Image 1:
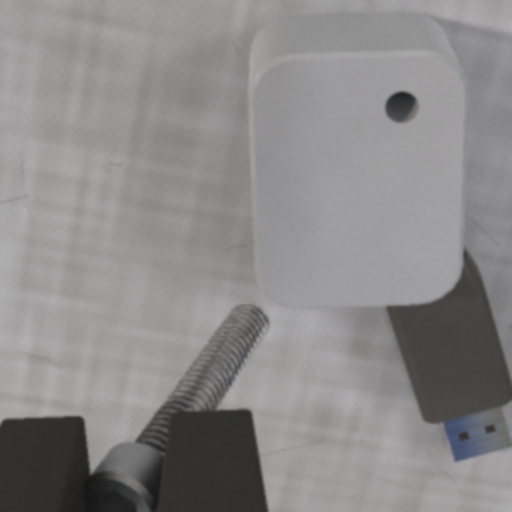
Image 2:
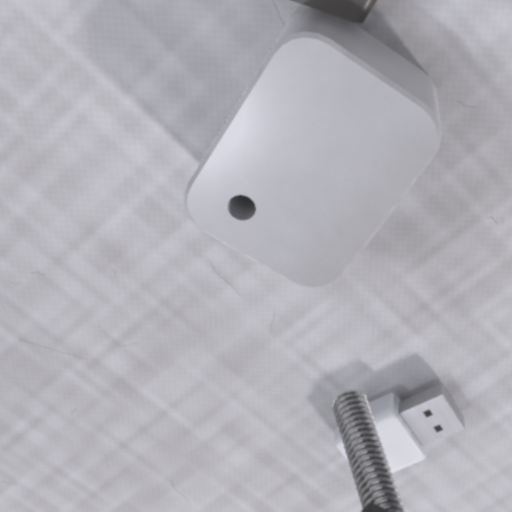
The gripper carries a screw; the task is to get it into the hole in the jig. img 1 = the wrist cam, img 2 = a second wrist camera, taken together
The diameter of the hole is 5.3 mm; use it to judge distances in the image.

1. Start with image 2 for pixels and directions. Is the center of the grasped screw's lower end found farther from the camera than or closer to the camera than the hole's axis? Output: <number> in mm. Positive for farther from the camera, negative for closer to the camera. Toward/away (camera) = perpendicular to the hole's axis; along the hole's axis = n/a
0.7
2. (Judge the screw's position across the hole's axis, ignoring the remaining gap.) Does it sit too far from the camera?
Yes.
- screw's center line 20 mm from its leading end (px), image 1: (178, 422)
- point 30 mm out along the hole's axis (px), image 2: (206, 289)
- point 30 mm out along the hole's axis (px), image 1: (427, 190)
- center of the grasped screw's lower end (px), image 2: (348, 400)
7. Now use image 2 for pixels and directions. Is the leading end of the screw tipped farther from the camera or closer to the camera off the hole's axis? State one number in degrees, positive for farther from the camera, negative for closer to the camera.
-6.4
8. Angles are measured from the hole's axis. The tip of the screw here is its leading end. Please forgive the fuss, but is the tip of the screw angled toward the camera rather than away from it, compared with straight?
Yes
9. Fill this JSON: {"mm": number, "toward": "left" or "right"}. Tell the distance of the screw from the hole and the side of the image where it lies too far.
{"mm": 24.0, "toward": "right"}
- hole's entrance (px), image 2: (241, 207)
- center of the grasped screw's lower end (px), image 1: (251, 318)
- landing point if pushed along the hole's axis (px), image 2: (364, 241)
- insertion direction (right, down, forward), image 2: [-0.01, -0.46, 0.89]
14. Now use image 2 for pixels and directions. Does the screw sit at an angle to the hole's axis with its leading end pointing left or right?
left
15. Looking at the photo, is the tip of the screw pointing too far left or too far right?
It's pointing too far left.
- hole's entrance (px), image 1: (401, 107)
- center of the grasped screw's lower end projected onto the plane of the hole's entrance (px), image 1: (256, 153)
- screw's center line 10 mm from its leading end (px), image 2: (367, 458)
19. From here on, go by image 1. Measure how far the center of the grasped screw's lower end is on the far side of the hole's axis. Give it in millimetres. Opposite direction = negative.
4.7
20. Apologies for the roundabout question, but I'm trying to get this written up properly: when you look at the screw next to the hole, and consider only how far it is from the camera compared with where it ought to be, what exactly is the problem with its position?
It's too far from the camera
